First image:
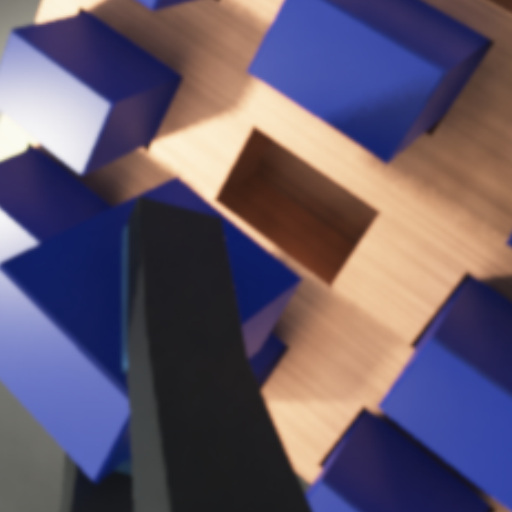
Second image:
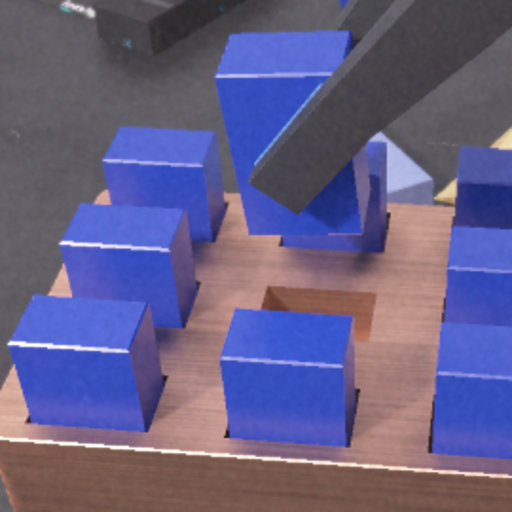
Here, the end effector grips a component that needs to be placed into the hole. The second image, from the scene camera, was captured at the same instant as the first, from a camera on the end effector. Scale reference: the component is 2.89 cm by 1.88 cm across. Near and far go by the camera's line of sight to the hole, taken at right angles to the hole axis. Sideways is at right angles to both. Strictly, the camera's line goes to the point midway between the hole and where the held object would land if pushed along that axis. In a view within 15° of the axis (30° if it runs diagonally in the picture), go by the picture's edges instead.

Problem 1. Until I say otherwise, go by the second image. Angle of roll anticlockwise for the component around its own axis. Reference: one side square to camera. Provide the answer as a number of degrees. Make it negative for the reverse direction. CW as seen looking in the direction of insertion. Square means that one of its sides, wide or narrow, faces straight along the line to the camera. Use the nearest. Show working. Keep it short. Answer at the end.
Across its tip, its midline runs from (257, 213) to (364, 212)
Square to the camera, that would run from (257, 221) to (364, 204)
So it's rolled about 14° clockwise
Answer: -14
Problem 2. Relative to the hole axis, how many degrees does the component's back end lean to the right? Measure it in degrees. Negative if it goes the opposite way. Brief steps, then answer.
Tip at (310, 213)
30 mm back along its center line: (293, 110)
If it were straight, that would be at (305, 106)
The difference has a component of 11.4 px to the left
At about 4.22 px/mm, that's 11.4 / 4.22 = 2.7 mm
Its back end leans asin(2.7 / 30) = 5° that way, so its tip points to the right
Answer: -5
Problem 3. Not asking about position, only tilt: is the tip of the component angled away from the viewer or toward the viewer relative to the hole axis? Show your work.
Tip at (310, 213)
30 mm back along its center line: (293, 110)
If it were straight, that would be at (305, 106)
The difference has a component of 2.9 px toward the viewer
At about 2.13 px/mm, that's 2.9 / 2.13 = 1.4 mm
Its back end leans asin(1.4 / 30) = 3° that way, so its tip points away from the viewer
Answer: away
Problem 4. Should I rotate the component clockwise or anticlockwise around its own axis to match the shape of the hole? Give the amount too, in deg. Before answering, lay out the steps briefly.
Across its tip, its midline runs from (257, 213) to (364, 212)
Matched to the hole, that would run from (257, 213) to (364, 212)
So it's rolled about 0°
Answer: 0°
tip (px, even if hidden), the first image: (219, 261)
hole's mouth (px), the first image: (292, 205)
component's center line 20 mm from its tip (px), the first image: (152, 304)
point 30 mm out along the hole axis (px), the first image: (226, 257)
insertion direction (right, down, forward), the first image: [0.57, -0.24, 0.79]
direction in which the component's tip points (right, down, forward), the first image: [0.65, -0.24, 0.72]
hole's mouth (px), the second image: (316, 312)
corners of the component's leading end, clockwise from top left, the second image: (263, 192), (368, 191), (360, 234), (251, 235)
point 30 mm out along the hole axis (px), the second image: (311, 221)
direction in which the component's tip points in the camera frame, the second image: [0.08, 0.67, 0.74]
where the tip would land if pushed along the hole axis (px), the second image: (316, 312)
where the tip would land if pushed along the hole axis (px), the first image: (291, 204)
